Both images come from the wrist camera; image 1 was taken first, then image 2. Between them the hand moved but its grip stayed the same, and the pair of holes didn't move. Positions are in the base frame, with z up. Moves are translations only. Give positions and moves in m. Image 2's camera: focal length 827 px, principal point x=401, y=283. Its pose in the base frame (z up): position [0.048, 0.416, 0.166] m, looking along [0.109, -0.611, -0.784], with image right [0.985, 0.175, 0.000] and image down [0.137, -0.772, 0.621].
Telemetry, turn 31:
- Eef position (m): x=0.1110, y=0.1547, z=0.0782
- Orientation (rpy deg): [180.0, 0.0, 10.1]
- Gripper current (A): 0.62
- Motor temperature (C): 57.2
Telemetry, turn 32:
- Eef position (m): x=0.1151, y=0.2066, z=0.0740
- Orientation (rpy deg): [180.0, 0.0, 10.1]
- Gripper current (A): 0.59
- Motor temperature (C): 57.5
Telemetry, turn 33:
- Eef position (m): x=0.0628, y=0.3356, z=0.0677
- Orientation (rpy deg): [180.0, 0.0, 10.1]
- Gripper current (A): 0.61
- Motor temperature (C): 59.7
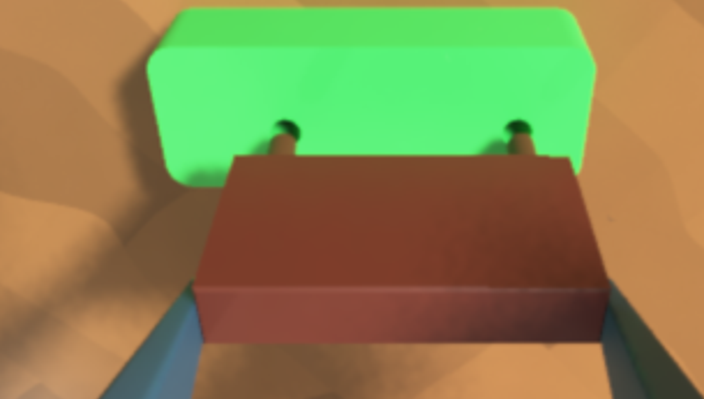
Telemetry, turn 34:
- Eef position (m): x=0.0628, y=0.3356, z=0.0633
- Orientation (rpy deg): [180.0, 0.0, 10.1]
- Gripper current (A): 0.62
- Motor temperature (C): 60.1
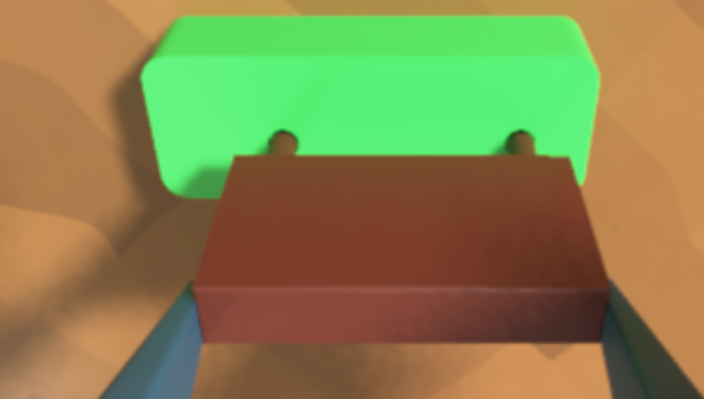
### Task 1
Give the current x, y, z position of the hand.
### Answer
x=0.0628, y=0.3356, z=0.0633
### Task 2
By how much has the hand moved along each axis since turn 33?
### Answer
x=0.0000, y=0.0000, z=-0.0044
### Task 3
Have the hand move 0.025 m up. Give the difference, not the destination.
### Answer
x=0.0000, y=0.0000, z=0.0250
